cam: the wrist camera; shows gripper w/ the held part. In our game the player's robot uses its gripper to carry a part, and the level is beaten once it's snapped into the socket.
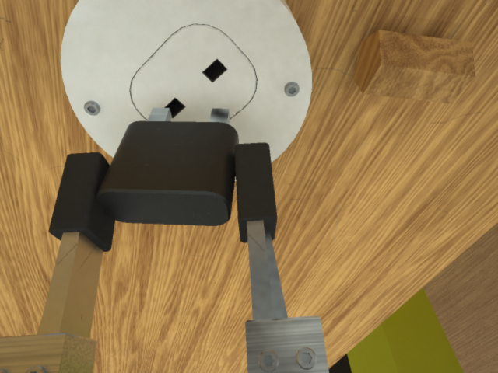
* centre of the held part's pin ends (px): (191, 111)
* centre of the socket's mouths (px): (193, 90)
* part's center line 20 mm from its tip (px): (181, 149)
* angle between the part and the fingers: 13°
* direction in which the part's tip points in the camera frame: [0.07, -0.76, 0.64]
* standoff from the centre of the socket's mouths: 6 mm
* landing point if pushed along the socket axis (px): (192, 103)
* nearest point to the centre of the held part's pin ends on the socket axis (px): (192, 97)
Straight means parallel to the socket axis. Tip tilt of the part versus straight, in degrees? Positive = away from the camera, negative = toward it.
-9°
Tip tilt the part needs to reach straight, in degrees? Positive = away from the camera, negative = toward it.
+9°
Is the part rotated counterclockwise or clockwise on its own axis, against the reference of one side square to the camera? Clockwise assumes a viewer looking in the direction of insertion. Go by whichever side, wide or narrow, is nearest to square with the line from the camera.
counterclockwise
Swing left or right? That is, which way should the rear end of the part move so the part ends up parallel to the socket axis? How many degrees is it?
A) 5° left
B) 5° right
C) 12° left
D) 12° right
B
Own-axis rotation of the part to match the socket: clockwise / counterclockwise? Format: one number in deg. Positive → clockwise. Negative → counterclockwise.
-39
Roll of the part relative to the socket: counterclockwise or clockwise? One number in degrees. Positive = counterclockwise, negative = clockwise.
-39
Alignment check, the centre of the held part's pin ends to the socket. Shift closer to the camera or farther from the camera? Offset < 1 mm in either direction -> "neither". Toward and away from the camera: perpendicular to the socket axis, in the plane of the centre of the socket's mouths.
closer
